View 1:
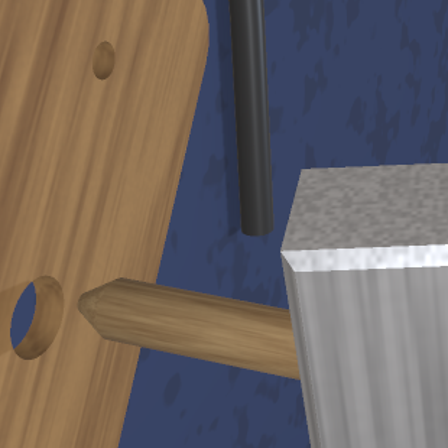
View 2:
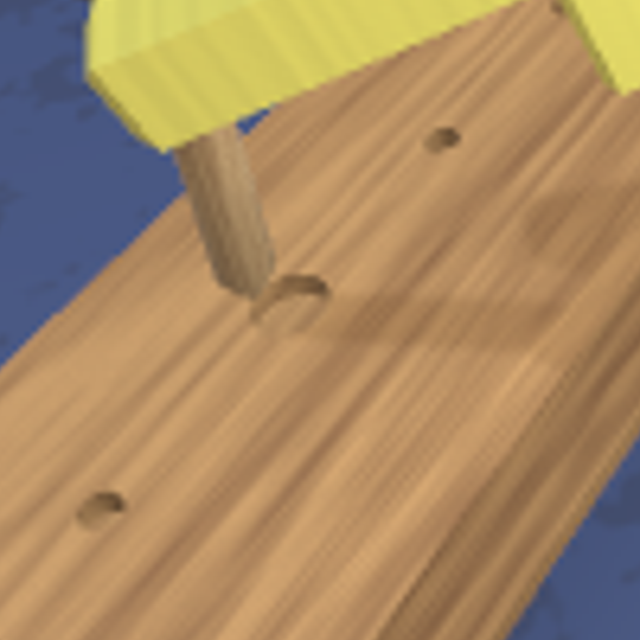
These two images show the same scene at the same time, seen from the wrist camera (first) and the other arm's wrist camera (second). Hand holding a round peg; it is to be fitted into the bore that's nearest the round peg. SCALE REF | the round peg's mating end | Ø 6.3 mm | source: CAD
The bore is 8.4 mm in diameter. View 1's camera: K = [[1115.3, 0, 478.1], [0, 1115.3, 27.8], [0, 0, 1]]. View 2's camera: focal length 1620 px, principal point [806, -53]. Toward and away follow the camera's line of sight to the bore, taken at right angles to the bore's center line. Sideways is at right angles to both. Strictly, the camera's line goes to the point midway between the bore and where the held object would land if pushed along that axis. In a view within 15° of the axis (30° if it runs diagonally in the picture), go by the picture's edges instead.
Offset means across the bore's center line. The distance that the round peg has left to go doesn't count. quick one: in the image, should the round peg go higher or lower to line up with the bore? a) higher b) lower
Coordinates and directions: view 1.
b

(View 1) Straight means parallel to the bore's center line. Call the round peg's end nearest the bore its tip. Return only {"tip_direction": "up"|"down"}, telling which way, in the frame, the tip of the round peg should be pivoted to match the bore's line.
{"tip_direction": "down"}

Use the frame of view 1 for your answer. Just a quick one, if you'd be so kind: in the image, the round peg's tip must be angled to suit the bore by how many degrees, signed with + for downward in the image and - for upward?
+2°

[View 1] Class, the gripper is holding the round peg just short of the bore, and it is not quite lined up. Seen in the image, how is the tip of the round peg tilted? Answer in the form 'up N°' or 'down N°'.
up 2°

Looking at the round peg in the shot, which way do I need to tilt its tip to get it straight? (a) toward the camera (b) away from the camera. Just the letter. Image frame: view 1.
b

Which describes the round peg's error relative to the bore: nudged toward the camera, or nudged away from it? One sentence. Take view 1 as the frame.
It's nudged away from the camera.
